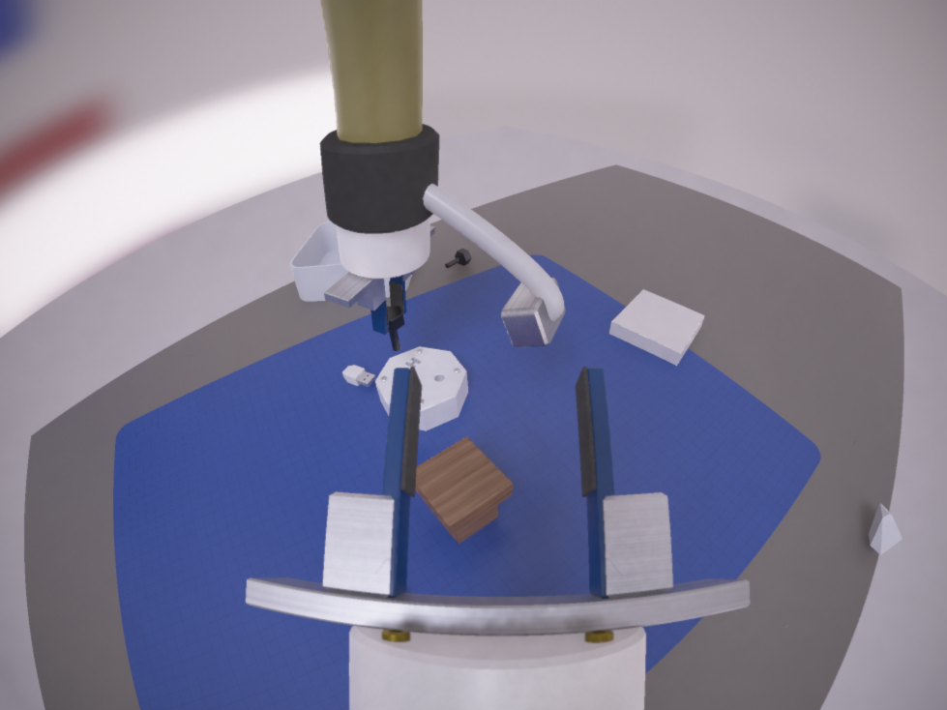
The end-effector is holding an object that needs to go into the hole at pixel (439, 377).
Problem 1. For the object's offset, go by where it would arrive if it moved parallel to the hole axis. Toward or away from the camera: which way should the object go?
Toward the camera
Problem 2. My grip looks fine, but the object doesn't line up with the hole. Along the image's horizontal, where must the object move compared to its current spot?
To the right of it.
